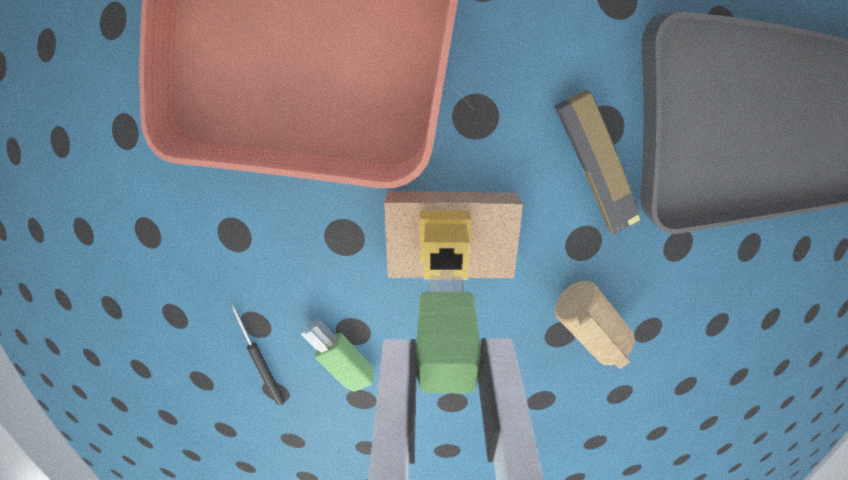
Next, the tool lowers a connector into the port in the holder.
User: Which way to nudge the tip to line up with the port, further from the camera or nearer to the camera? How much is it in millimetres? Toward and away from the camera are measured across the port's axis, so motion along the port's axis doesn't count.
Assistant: 4.9 mm nearer

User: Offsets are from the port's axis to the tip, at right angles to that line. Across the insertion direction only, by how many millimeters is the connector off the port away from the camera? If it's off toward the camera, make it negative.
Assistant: +4.9 mm

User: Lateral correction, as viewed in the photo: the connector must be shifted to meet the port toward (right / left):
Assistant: Right

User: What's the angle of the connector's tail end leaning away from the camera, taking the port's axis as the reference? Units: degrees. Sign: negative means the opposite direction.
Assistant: -2

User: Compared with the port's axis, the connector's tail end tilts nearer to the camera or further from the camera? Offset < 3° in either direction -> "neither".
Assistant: neither

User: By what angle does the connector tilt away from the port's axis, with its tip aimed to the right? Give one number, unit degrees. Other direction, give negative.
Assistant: 1

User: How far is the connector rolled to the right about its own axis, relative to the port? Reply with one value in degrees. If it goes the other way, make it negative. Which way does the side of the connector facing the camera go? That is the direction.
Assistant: 0

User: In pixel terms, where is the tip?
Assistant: (446,283)

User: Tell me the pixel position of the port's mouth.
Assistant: (446,261)

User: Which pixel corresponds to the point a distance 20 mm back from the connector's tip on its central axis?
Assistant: (446,316)

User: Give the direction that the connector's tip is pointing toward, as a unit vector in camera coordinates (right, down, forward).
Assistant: [0.03, -0.44, 0.90]

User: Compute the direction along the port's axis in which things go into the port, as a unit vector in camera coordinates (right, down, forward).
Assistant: [0.02, -0.46, 0.89]

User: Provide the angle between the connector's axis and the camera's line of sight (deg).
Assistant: 32

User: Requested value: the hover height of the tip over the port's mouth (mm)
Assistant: 7.2

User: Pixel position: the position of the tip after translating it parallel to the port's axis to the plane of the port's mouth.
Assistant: (445,272)

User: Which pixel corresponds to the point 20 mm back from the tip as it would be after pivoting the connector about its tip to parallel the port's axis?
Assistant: (447,317)
